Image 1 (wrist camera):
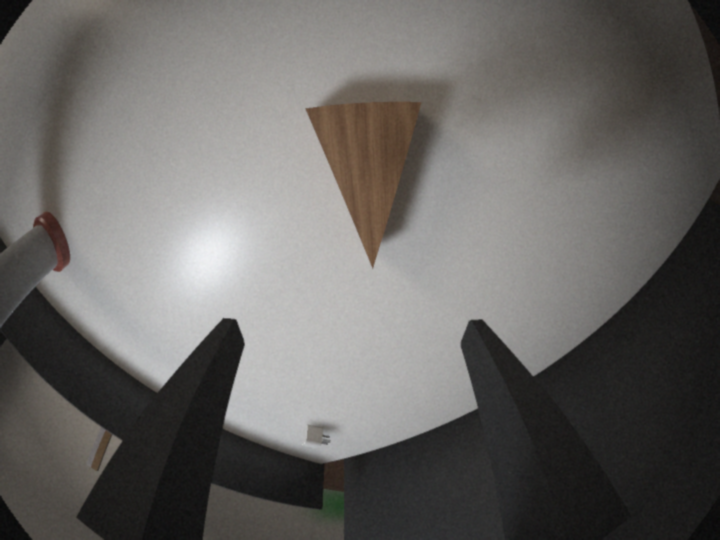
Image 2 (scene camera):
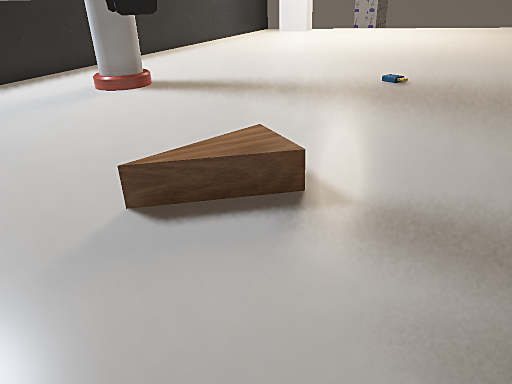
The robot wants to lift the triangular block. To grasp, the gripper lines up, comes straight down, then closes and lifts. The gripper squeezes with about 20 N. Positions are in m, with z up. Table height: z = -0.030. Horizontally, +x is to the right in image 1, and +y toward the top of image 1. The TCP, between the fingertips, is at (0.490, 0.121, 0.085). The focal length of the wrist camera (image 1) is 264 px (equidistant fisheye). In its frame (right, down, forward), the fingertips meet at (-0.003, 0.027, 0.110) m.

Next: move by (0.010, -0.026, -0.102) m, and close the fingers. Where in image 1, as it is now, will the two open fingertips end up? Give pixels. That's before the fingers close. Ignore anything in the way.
(303, 261) and (428, 262)

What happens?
It's held firmly, and lifts cleanly.
